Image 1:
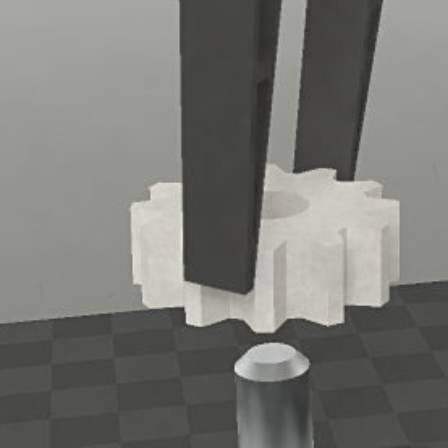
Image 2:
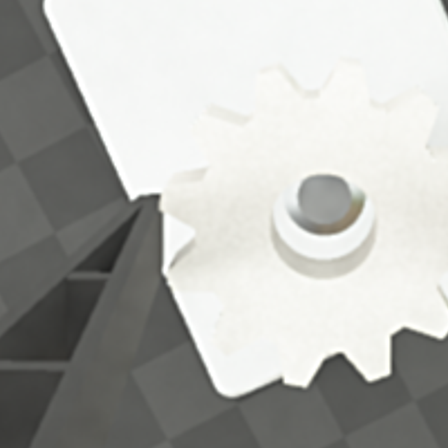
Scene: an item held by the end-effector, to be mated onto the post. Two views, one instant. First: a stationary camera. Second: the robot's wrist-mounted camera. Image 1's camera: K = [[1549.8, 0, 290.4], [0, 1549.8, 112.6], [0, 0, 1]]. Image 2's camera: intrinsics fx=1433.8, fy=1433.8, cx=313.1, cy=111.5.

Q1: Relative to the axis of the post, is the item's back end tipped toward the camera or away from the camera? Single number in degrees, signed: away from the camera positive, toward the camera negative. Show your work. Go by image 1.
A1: Leading end at (266, 279)
10 mm back along its center line: (265, 210)
If it were straight, that would be at (262, 210)
The difference has a component of 0.2 px toward the camera
At about 2.33 px/mm, that's 0.2 / 2.33 = 0.1 mm
Its back end leans asin(0.1 / 10) = 1° that way, so its leading end points away from the camera
Answer: -1
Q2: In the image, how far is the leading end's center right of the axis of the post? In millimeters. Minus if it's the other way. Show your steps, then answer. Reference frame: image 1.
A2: Leading end at (266, 279), post at (271, 353)
Gap along the axis ≈ 11.1 mm
Pushed straight on, it lands at (270, 353)
Its miss has a component of 0.8 px left
Scale that way ≈ 7.1 px/mm
Offset = 0.8 / 7.1 = 0.1 mm
Answer: -0.1
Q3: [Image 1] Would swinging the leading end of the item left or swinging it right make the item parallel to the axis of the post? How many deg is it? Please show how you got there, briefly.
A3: Leading end at (266, 279)
10 mm back along its center line: (265, 210)
If it were straight, that would be at (262, 210)
The difference has a component of 2.9 px right
At about 7.29 px/mm, that's 2.9 / 7.29 = 0.4 mm
Its back end leans asin(0.4 / 10) = 2° that way, so its leading end points left
Answer: right, 2°
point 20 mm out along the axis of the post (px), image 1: (263, 218)
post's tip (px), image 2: (324, 197)
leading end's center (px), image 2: (323, 209)
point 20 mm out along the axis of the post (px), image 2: (323, 221)
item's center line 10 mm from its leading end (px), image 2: (323, 225)
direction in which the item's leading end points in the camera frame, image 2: [0.01, -0.12, 0.99]
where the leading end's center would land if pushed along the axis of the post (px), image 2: (324, 196)
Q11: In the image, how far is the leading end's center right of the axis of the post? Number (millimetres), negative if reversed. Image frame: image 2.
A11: 0.0
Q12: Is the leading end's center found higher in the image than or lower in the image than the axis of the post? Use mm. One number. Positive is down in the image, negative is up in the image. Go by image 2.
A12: -0.1
